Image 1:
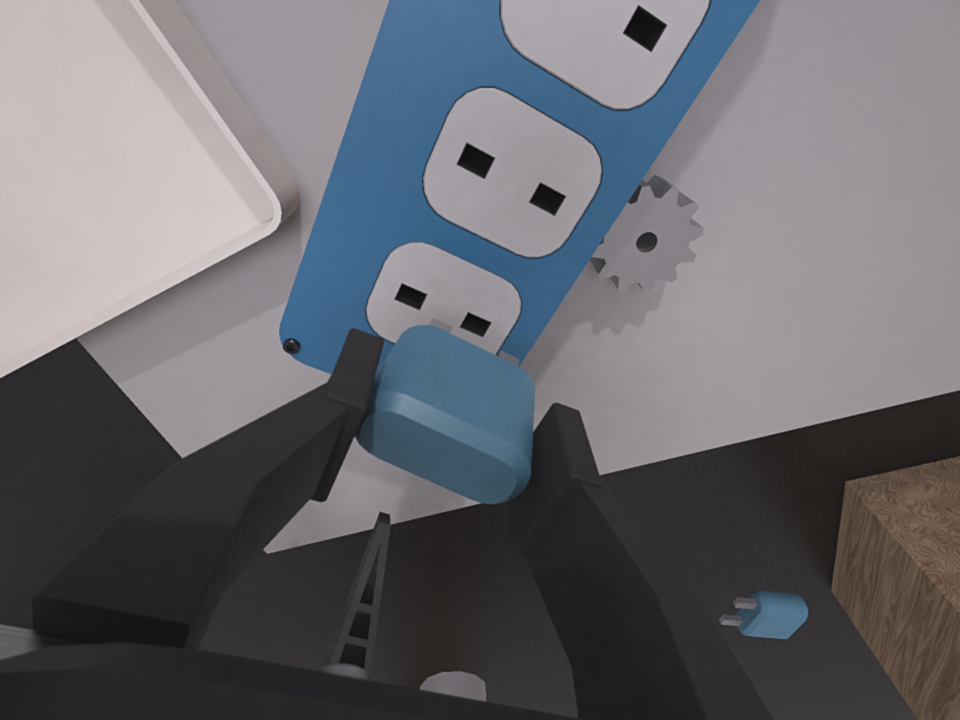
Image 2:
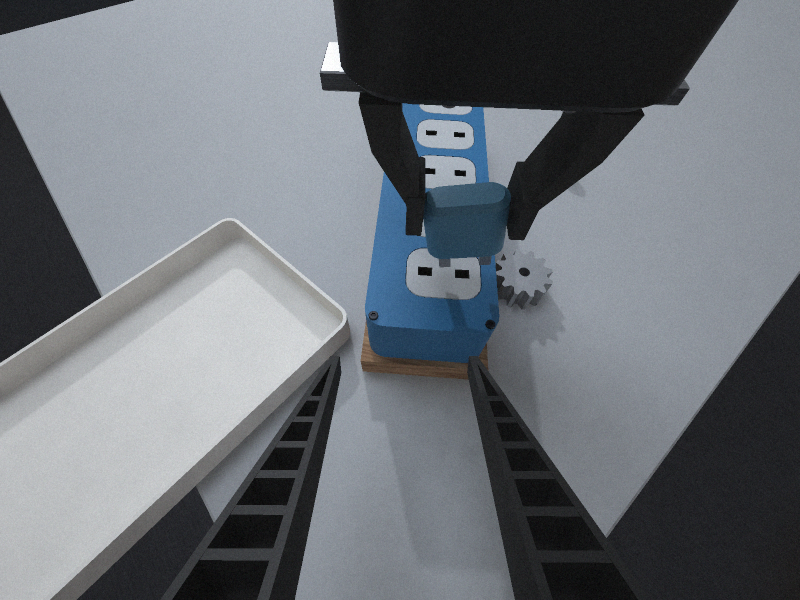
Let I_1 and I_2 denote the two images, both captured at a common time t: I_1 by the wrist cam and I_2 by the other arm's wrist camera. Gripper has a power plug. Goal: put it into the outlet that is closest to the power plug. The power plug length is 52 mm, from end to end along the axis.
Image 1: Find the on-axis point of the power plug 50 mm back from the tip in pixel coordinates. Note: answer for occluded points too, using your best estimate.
(440, 453)
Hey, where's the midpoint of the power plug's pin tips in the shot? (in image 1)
(474, 343)
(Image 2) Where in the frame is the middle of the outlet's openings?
(443, 272)
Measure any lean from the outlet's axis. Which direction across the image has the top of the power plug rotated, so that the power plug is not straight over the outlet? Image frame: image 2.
Left
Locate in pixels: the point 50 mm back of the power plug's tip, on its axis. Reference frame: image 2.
(465, 197)
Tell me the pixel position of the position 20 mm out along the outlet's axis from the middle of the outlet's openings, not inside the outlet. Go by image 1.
(441, 344)
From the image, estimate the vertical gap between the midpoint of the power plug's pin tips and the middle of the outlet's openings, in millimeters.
10.9 mm
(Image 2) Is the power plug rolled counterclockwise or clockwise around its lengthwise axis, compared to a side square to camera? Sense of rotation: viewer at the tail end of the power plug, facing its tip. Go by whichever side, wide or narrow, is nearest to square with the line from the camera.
Counterclockwise
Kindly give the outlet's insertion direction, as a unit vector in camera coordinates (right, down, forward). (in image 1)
[-0.03, -0.53, 0.85]
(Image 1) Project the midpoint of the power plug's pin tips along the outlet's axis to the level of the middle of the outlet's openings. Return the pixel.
(473, 325)
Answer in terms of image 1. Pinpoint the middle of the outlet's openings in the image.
(443, 311)
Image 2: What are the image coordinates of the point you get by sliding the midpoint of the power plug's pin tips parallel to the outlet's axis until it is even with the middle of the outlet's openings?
(461, 274)
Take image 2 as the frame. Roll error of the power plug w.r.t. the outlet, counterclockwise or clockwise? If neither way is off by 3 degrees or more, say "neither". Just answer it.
neither
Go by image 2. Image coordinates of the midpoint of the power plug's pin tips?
(464, 263)
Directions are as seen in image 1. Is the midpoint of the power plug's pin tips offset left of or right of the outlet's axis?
Right
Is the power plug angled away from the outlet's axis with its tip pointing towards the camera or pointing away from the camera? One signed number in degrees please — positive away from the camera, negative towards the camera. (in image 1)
4
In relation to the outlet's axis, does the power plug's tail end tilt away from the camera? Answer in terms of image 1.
No
